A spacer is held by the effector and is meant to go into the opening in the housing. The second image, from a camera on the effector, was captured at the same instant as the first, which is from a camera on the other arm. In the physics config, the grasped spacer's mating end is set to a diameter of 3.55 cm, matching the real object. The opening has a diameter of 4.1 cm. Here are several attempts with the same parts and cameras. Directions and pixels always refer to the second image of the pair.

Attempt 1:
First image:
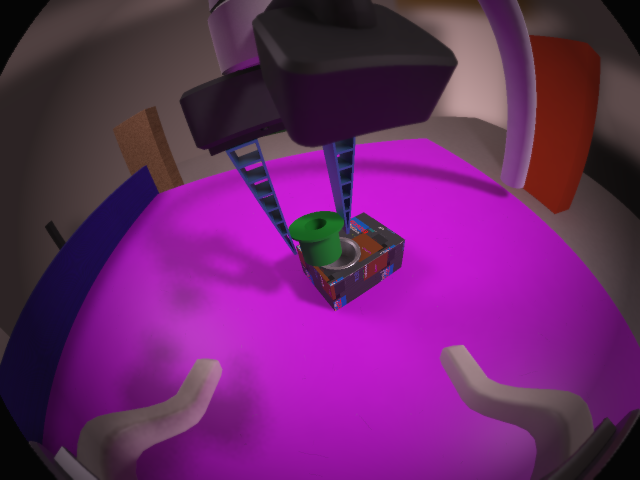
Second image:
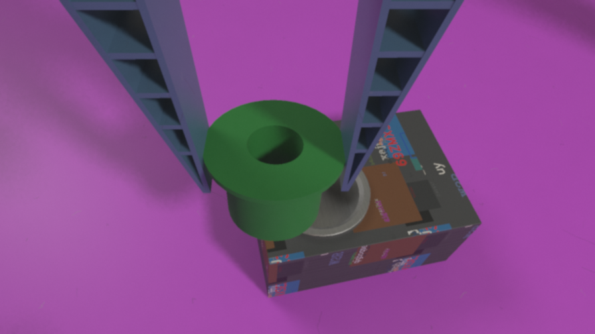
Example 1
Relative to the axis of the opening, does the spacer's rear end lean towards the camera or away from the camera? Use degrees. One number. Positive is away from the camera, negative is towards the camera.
+8

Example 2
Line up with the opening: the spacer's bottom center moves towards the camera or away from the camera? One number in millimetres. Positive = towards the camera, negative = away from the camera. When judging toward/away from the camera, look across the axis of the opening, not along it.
-29.0
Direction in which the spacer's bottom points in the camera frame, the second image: [-0.06, 0.68, 0.73]

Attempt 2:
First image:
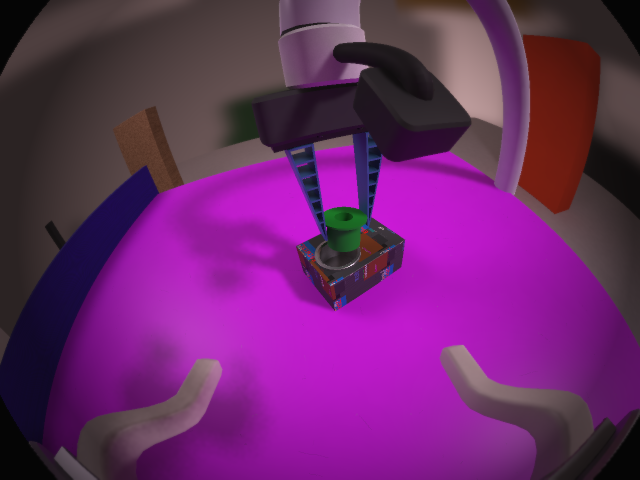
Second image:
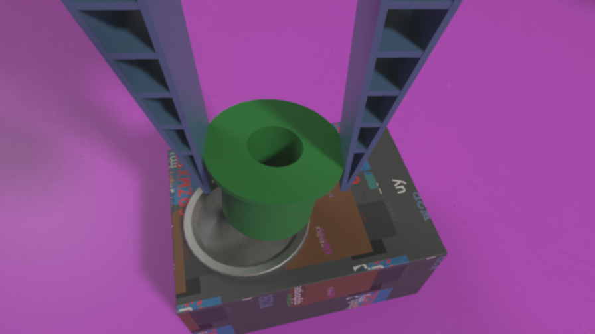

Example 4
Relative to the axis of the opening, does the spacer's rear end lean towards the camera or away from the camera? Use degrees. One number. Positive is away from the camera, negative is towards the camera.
+4
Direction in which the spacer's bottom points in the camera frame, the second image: [-0.13, 0.65, 0.75]

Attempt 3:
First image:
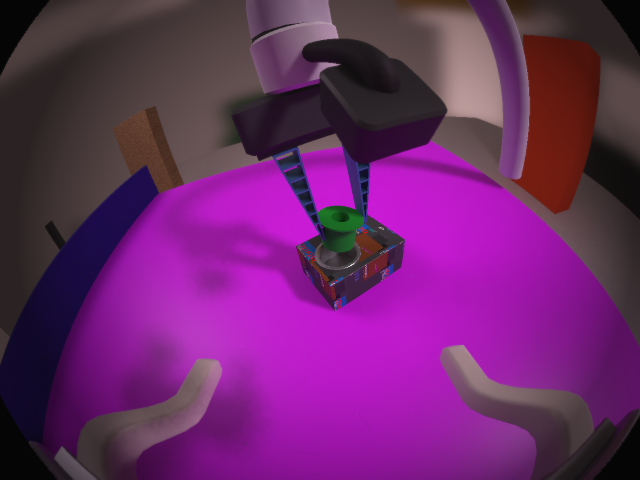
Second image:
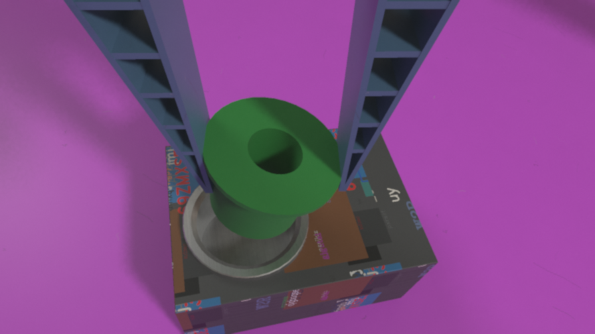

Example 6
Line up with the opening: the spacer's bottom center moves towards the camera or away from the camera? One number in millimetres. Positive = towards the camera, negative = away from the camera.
+2.2
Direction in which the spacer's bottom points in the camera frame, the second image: [-0.29, 0.56, 0.78]

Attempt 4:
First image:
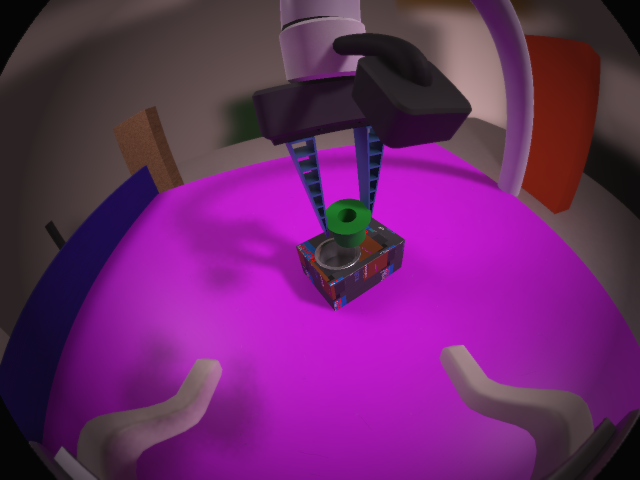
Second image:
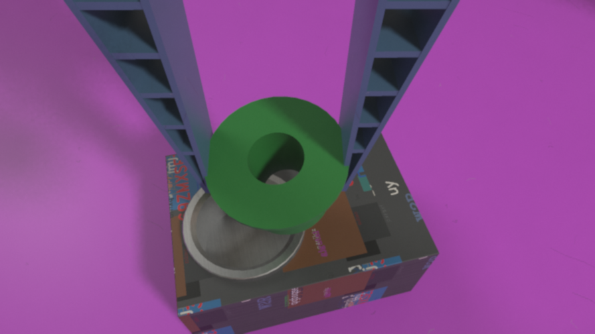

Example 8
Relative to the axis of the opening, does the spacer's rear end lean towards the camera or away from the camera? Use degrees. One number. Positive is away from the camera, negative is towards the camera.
-10

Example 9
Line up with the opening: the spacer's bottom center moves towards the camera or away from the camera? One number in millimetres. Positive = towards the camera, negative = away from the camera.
+2.4
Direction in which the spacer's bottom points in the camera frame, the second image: [0.09, 0.40, 0.91]
